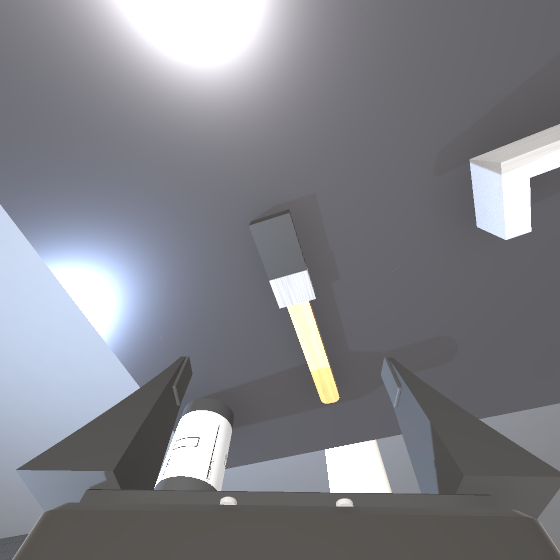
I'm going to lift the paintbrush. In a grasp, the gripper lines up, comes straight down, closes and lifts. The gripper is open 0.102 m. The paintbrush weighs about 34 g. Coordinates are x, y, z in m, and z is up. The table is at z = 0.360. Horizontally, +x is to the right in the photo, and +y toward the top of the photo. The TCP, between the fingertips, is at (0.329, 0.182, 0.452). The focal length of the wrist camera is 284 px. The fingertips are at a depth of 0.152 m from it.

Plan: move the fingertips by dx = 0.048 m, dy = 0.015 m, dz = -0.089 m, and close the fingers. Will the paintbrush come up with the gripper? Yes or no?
No
